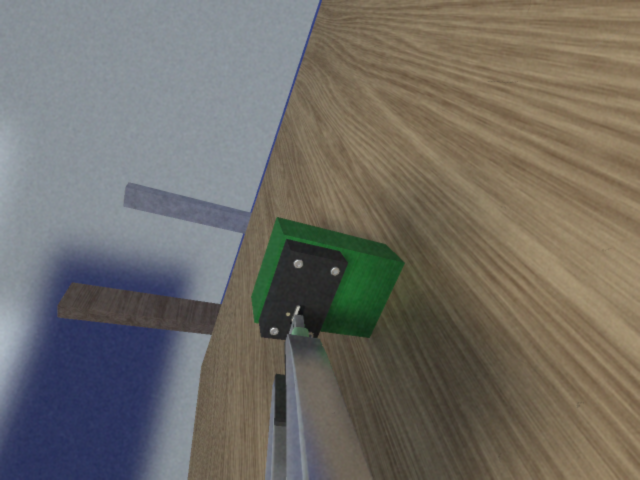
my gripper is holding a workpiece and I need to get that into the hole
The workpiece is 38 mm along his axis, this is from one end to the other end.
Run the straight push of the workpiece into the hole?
No. Swing the workpiece's rear end 7.2° right and 3.4° away from the camera, pivoting on its tip. Turn it 4.1° clockwise, as seen from its rear end. Shift the workpiece 2.2 mm right. Then push it straight in.

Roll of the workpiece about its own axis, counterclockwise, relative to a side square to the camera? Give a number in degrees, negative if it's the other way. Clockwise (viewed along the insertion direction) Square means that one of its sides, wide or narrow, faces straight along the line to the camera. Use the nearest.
-17.9
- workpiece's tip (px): (296, 324)
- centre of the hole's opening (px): (297, 315)
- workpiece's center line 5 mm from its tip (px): (296, 330)
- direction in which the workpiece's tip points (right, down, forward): [-0.12, -0.38, 0.92]
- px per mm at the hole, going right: 2.0
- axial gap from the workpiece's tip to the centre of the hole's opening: 6.8 mm
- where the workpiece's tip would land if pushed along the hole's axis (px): (293, 316)
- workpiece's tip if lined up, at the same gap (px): (300, 323)
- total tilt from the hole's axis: 7.9°
